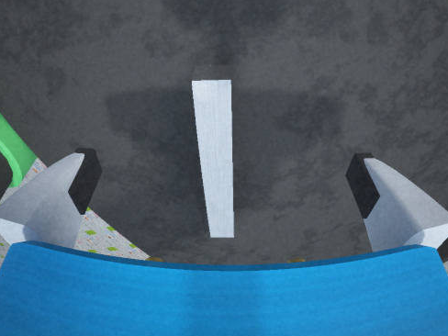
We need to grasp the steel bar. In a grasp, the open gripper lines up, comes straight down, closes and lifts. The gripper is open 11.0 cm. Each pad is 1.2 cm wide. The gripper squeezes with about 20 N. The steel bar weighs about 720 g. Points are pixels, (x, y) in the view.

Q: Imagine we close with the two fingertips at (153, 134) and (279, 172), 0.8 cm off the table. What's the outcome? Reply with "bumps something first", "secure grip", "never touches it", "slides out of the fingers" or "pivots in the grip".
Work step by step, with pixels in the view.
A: Way in: clear.
The fingers overlap it by 1.4 cm from their tips.
Width at the pads: 3.0 cm
Once gripped, the pads press on it about 20° from head-on.
Weight: about 720 g
Center of mass: (218, 171), 1.5 cm horizontally from the middle of where it's gripped
That's more twist than the pads can resist.
Answer: pivots in the grip
